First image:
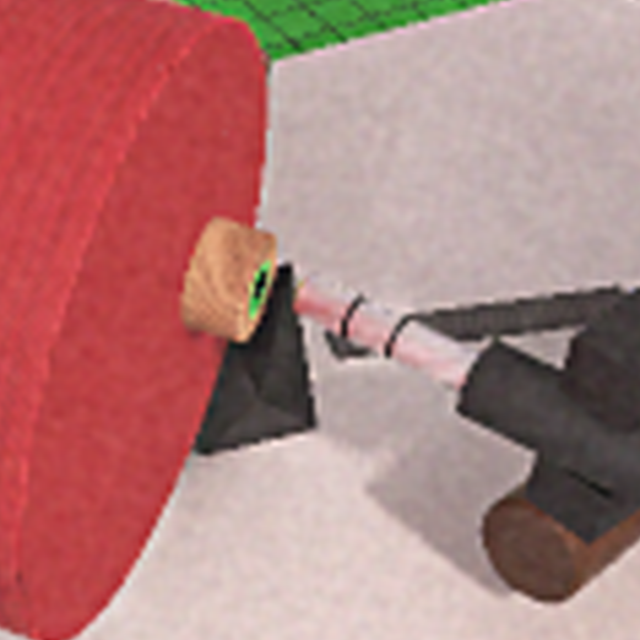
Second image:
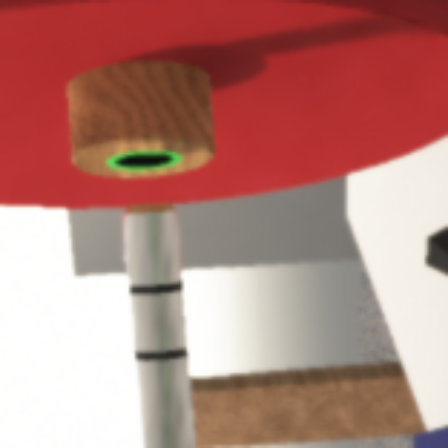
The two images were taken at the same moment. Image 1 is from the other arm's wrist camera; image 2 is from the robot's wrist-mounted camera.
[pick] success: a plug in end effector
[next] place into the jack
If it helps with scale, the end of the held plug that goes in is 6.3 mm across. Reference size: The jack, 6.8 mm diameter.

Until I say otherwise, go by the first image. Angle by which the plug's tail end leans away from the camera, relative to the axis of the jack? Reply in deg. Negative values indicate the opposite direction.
-10
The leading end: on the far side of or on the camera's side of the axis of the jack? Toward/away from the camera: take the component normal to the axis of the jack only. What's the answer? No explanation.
Far side
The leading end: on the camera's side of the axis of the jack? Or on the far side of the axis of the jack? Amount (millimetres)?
Far side, 1.9 mm
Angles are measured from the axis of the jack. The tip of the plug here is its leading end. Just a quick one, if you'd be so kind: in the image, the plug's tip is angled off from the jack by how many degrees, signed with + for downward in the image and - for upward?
-9°
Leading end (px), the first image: [300, 291]
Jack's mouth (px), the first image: [258, 288]
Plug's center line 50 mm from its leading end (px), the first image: [606, 439]
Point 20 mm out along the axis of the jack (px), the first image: [388, 326]
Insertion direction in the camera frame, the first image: [-0.91, -0.32, 0.26]
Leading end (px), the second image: [149, 204]
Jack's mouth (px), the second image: [144, 160]
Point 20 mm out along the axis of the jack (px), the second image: [156, 331]
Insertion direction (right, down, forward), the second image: [-0.08, -0.99, 0.14]
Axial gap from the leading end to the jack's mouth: 5.7 mm
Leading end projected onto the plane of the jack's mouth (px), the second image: [145, 154]
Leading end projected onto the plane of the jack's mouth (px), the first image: [264, 280]
